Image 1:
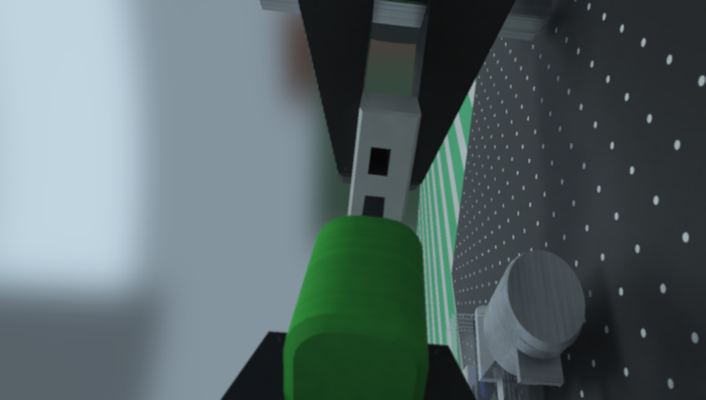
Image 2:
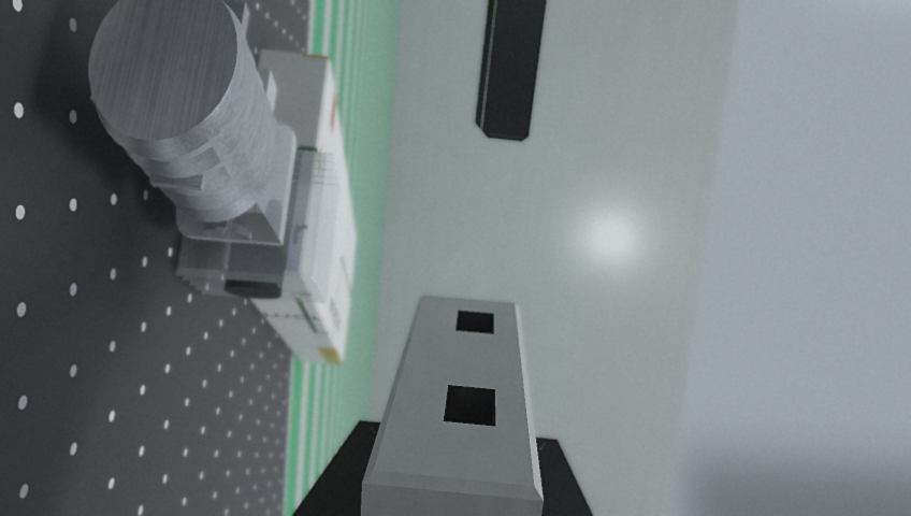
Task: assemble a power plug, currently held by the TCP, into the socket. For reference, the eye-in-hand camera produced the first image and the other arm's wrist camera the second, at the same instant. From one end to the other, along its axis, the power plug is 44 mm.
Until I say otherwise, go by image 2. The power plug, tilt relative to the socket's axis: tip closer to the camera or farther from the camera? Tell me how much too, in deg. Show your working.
If it were straight, the power plug would be seen about 85° from end-on
It's seen about 88° from end-on
Its tail end leans 88 - 85 = 3° farther from the camera, so its tip points closer to the camera
So: Closer, 3°
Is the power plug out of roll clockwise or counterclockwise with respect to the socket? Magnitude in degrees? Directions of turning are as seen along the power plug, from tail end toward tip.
Counterclockwise, 3°
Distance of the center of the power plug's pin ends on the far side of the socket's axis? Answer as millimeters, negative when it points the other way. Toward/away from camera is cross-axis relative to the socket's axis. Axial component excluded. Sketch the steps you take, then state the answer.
Image 2: tip at (495, 132), socket at (473, 357)
Image 1: tip at (370, 253), socket at (373, 201)
Let g be the gap along the axis, d the offset away from image 2's camera, and s the offset to the right in image 2
s ≈ 0.1 mm
In image 2 it looks 23.8 mm out along the axis: 0.9 g + 0.43 d = 23.8
In image 1 it looks 11.3 mm out along the axis: 0.42 g + 0.91 d - 0.08 s = 11.3
Solving: g = 26.3 mm, d = 0.3 mm
So: 0.3
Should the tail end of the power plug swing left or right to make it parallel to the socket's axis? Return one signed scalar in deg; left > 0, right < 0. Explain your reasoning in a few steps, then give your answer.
Tip at (495, 132)
10 mm back along its center line: (507, 34)
If it were straight, that would be at (504, 34)
The difference has a component of 2.5 px right
At about 9.74 px/mm, that's 2.5 / 9.74 = 0.3 mm
Its tail end leans asin(0.3 / 10) = 2° that way, so its tip points left
So: 2
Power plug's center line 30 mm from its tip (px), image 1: (357, 358)
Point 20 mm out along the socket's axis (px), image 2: (488, 190)
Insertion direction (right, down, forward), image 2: [-0.08, 0.95, 0.29]
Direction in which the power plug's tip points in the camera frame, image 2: [-0.11, 0.97, 0.24]
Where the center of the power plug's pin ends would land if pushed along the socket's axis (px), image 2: (474, 355)
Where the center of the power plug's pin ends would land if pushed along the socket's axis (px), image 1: (373, 202)
